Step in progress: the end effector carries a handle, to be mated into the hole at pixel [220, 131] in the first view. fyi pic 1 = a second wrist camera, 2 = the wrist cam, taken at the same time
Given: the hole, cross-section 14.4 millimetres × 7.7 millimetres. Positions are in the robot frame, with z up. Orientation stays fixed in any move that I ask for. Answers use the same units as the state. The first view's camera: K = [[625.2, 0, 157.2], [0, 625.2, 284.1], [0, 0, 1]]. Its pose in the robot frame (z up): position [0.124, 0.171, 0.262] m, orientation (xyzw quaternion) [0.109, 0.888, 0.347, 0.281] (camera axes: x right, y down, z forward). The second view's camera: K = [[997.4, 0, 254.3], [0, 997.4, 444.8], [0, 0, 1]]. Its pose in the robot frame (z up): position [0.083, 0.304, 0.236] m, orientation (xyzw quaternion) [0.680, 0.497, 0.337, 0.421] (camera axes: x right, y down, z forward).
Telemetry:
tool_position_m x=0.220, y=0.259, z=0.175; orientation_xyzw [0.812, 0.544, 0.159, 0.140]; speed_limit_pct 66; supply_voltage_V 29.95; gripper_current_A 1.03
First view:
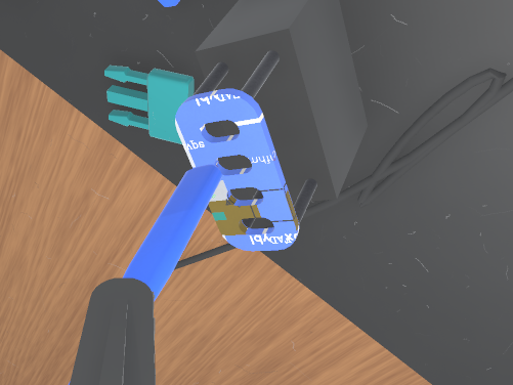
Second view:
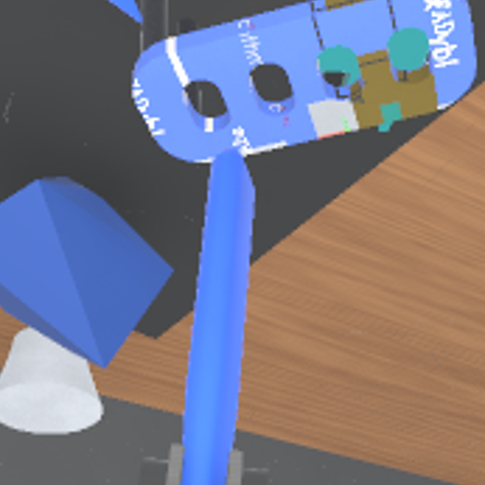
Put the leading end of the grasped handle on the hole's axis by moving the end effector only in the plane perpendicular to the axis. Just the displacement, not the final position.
x=-0.001, y=-0.005, z=0.000

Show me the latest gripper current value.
1.03 A
